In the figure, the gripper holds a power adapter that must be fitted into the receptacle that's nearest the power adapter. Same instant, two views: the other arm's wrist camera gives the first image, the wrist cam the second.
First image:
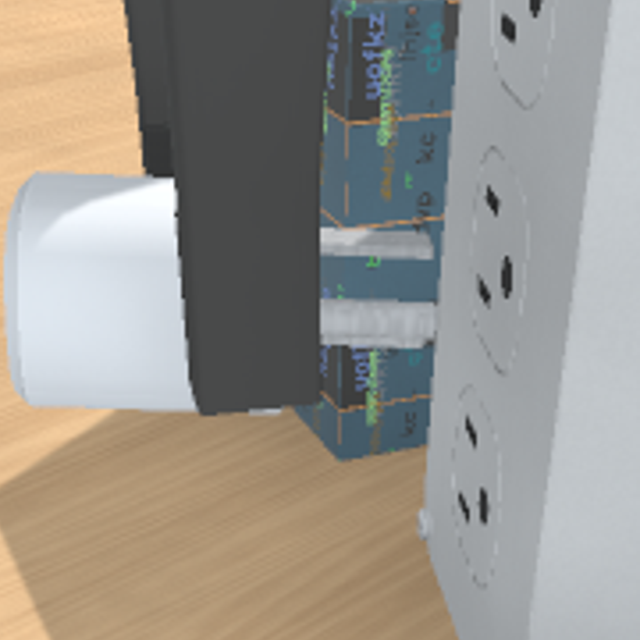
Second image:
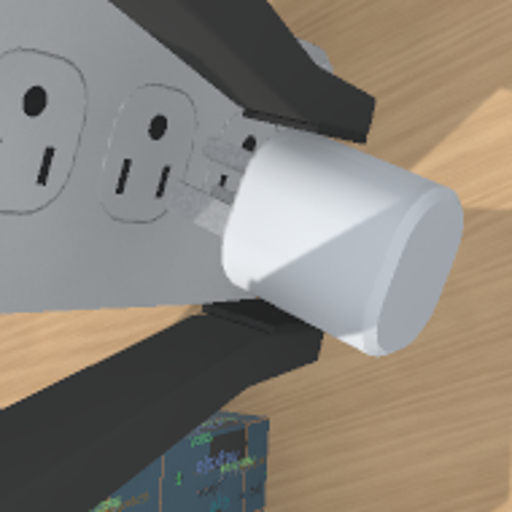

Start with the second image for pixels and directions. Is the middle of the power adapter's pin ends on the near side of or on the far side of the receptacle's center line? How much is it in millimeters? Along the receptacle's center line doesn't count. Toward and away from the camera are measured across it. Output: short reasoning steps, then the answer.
The second image: tip at (198, 172), receptacle at (150, 155)
The first image: tip at (431, 304), receptacle at (496, 261)
Let g be the gap along the axis, d the offset away from the second image's camera, and s the offset downward in the second image
s ≈ 0.0 mm
In the second image it looks 10.3 mm out along the axis: 0.79 g + 0.62 d = 10.3
In the first image it looks 5.5 mm across the axis (down is positive): 0.89 d - 0.46 s = 5.5
Solving: g = 8.2 mm, d = 6.2 mm
=> Far side, 6.2 mm
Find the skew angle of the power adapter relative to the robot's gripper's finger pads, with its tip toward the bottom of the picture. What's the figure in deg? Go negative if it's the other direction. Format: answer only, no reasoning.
-8
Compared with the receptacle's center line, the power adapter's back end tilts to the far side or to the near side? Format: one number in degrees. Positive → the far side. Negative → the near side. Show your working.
Tip at (198, 172)
50 mm back along its center line: (398, 266)
If it were straight, that would be at (410, 247)
The difference has a component of 3.7 px to the near side
At about 2.08 px/mm, that's 3.7 / 2.08 = 1.8 mm
Its back end leans asin(1.8 / 50) = 2° that way, so its tip points to the far side
=> -2
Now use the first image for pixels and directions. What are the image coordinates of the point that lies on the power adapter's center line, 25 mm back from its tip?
(246, 297)
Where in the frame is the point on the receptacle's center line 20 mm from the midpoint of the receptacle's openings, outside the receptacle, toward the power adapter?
(348, 265)
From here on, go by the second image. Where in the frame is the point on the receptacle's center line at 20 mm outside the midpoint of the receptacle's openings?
(228, 182)
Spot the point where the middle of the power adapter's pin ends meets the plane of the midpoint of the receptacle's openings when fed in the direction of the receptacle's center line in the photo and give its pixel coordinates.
(167, 161)
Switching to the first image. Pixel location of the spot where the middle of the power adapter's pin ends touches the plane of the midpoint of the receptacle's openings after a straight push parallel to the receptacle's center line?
(491, 303)
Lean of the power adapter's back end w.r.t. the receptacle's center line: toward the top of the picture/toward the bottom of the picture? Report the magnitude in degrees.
Up, 4°
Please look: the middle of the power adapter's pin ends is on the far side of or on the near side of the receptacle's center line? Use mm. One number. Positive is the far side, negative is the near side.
2.9
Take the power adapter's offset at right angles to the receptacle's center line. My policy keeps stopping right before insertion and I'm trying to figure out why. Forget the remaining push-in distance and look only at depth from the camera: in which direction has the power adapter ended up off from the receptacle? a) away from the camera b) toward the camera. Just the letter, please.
a
